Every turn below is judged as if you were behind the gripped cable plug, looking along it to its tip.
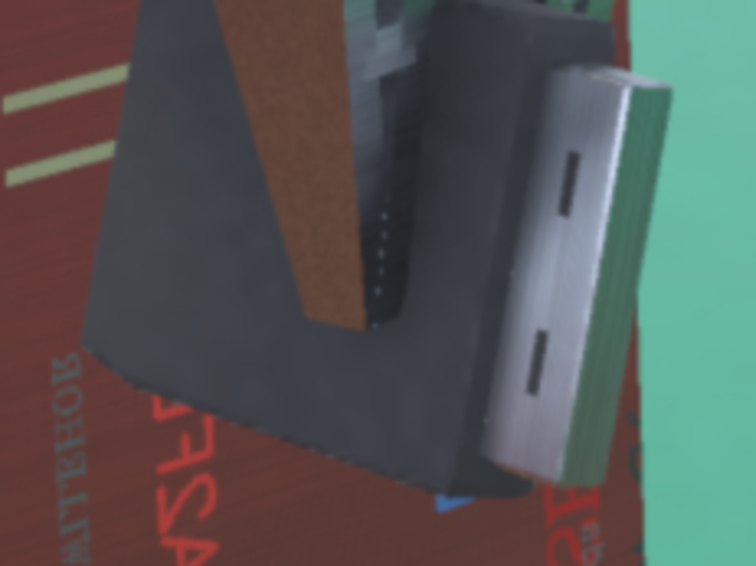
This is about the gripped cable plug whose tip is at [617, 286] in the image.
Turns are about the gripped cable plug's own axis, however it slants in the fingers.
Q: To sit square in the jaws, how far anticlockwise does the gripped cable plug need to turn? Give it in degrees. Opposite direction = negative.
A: -15.3
